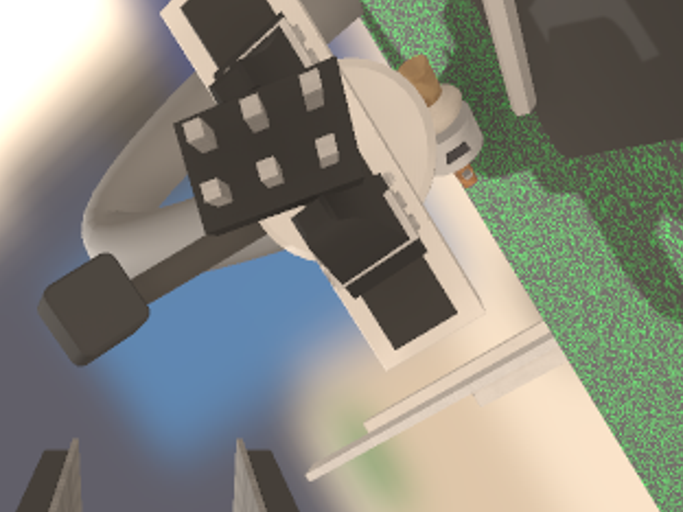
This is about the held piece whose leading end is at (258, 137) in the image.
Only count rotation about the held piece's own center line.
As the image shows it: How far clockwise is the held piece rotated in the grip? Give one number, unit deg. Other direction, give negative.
17
